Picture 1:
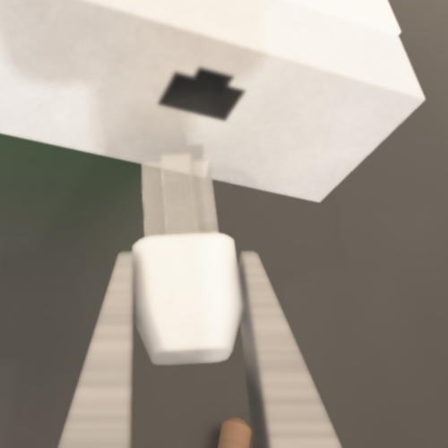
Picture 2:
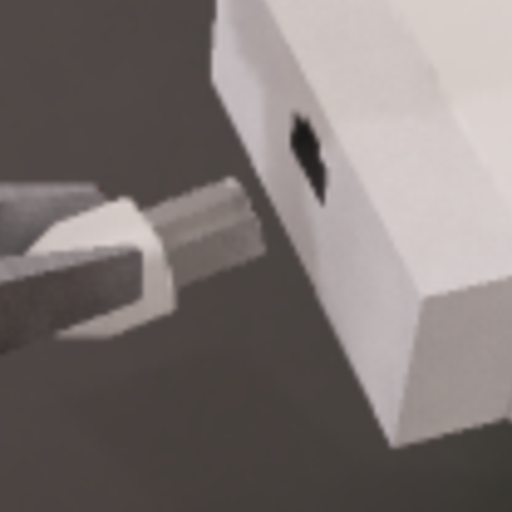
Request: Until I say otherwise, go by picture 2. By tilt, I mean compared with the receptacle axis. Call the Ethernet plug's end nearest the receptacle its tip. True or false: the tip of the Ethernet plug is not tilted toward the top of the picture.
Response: False
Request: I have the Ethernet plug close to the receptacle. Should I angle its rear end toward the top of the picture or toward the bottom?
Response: Top
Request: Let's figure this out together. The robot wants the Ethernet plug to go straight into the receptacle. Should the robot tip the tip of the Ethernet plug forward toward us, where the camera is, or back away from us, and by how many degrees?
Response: Back away from us, 2.2 degrees.
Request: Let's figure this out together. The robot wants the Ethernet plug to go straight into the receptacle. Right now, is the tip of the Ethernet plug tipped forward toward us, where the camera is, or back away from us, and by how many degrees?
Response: Forward toward us, 2.2 degrees.
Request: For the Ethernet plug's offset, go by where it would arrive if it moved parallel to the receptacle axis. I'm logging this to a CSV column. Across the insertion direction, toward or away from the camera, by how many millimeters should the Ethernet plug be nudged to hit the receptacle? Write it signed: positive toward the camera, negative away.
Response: 9
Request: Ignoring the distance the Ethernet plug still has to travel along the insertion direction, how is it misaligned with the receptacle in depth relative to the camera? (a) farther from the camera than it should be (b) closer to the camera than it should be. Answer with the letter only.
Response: a
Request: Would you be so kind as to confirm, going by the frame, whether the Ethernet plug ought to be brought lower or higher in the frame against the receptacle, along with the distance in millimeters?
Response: Higher, 6 mm
